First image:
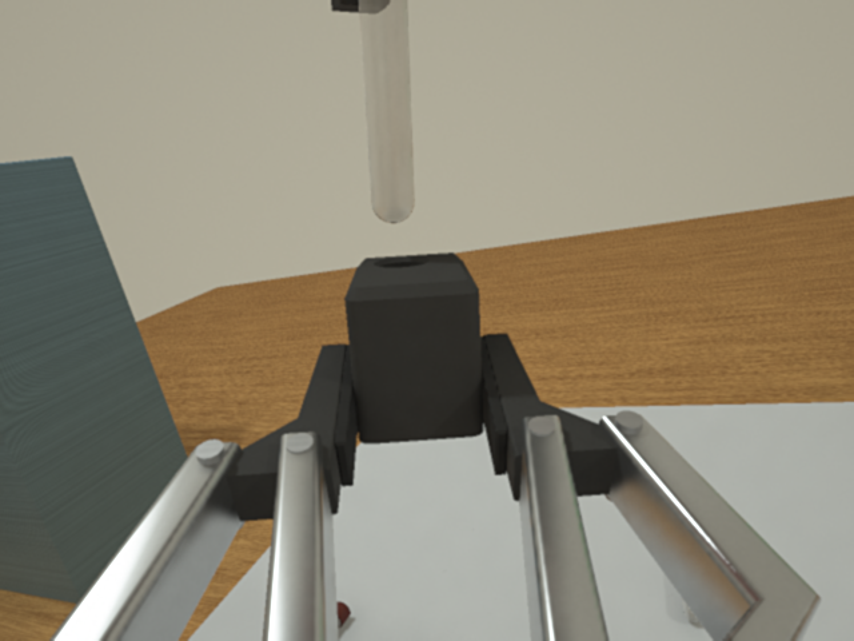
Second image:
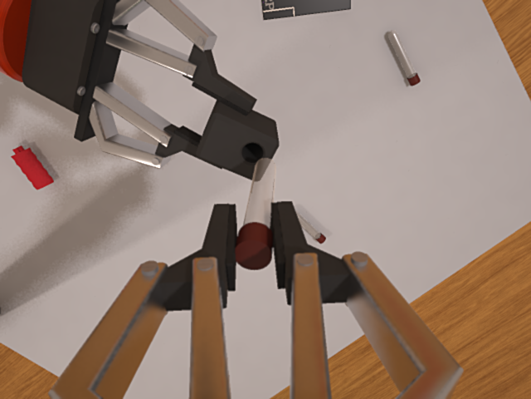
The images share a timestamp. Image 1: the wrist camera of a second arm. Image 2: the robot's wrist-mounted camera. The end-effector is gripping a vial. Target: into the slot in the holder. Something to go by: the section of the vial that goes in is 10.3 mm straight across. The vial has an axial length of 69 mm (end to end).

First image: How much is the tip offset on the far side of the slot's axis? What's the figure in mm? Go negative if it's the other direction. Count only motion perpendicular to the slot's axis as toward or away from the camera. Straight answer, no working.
6.9
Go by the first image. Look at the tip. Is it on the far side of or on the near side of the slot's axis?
far side
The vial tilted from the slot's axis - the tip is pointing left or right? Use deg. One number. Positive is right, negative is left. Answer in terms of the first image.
-1
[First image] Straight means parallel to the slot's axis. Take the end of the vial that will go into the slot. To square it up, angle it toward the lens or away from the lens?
Toward the lens
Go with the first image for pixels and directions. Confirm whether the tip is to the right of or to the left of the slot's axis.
left
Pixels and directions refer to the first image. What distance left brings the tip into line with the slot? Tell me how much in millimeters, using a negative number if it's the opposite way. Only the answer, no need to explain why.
-1.2
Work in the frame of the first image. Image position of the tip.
(394, 222)
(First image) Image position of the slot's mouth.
(401, 262)
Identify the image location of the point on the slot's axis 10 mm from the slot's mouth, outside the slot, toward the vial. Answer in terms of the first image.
(398, 218)
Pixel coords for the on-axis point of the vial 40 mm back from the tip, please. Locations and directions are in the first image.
(384, 36)
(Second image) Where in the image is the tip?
(266, 164)
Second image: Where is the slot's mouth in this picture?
(252, 153)
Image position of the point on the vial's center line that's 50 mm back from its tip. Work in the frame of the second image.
(257, 221)
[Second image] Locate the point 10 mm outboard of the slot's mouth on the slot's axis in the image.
(252, 162)
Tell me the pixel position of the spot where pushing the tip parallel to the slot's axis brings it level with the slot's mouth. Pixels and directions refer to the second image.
(265, 157)
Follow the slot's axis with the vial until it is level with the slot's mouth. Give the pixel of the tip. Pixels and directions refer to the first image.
(396, 257)
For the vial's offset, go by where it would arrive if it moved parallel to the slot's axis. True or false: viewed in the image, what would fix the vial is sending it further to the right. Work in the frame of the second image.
False
